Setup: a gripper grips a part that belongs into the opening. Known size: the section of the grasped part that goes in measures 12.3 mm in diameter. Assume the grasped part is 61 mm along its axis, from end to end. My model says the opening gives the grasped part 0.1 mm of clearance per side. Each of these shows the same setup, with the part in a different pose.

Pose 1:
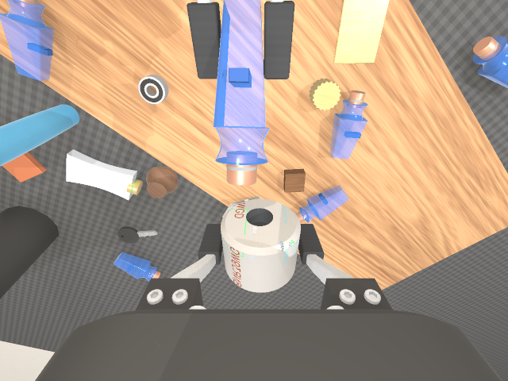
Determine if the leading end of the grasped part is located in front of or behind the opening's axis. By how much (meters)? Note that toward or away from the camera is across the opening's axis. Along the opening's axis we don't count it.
In front, 0.0004 m
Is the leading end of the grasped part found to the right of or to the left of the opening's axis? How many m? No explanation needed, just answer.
Left, 0.0075 m
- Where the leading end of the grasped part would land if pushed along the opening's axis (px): (243, 217)

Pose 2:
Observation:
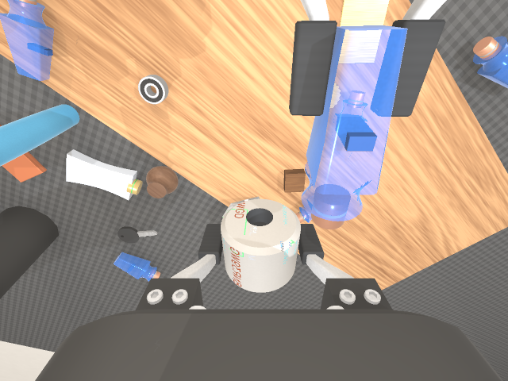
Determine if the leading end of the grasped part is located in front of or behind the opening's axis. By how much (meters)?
In front, 0.0087 m
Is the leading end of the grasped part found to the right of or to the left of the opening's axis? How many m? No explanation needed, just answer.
Right, 0.0280 m
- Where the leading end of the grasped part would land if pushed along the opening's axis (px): (322, 238)

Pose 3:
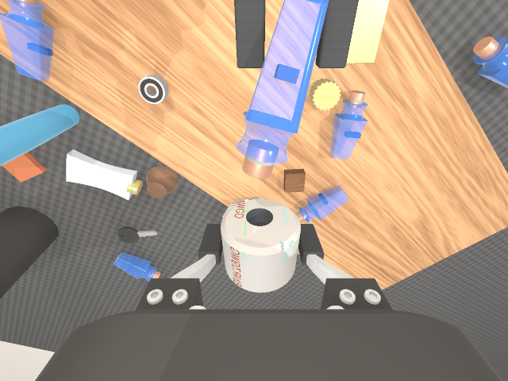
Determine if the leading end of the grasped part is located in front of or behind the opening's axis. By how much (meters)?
Behind, 0.0024 m
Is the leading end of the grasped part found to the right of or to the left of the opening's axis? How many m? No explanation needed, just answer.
Left, 0.0015 m
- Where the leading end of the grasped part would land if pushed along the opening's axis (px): (256, 213)

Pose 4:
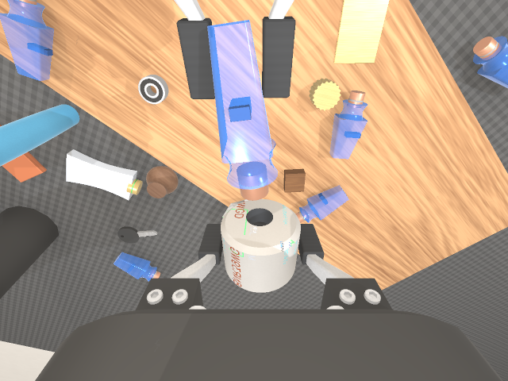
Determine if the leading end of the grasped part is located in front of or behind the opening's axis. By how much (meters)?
Behind, 0.0016 m
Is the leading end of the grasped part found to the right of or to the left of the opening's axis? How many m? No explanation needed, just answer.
Left, 0.0021 m
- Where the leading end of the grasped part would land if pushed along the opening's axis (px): (255, 214)

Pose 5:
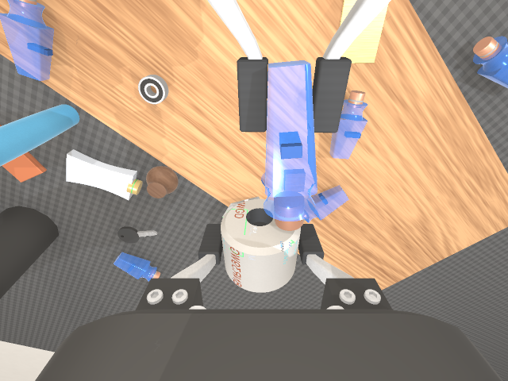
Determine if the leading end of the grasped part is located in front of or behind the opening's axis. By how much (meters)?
In front, 0.0049 m
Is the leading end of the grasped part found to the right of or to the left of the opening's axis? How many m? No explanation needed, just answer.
Right, 0.0132 m
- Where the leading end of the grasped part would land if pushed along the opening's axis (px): (288, 226)

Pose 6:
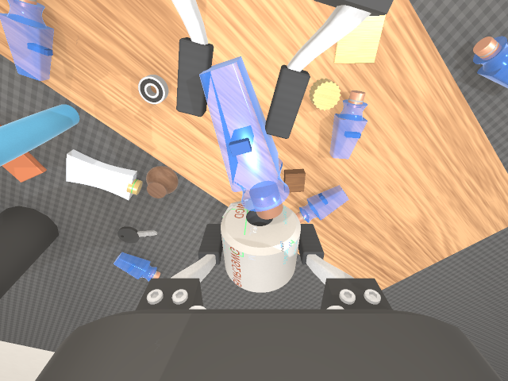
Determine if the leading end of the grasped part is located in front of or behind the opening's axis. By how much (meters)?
In front, 0.0002 m
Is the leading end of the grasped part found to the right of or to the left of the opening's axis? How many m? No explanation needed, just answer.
Right, 0.0047 m
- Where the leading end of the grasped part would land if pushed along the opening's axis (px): (269, 217)

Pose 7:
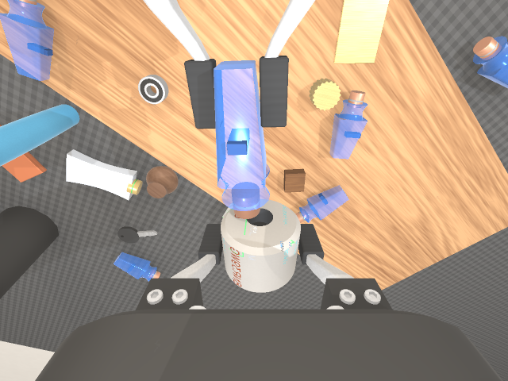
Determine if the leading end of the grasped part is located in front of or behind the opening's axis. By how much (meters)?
Behind, 0.0026 m
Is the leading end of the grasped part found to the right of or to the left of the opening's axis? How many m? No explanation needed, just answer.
Left, 0.0058 m
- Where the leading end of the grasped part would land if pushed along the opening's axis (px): (247, 213)

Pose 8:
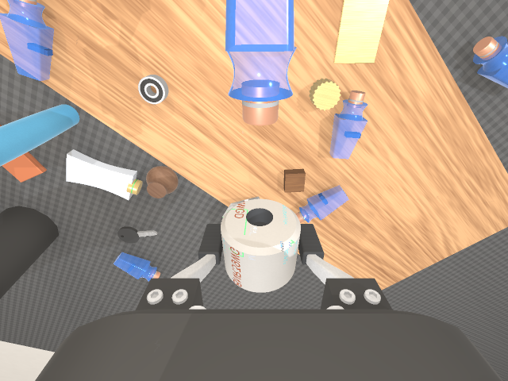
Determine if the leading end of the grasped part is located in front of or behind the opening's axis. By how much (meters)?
0.0000 m
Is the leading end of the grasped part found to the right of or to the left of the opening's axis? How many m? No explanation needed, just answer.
0.0000 m
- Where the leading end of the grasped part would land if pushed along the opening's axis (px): (259, 216)
